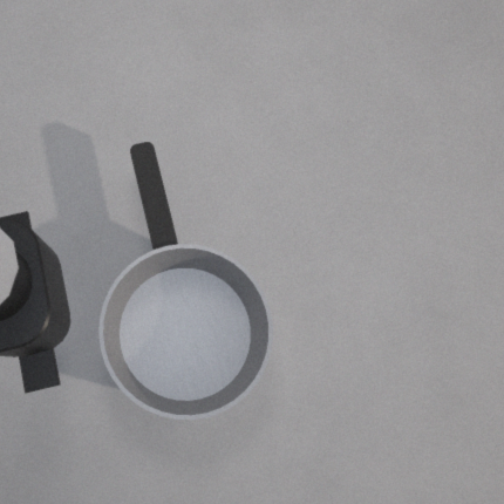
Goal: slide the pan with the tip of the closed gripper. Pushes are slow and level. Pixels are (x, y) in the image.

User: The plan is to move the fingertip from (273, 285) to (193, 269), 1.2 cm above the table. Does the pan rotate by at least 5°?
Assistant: Yes.
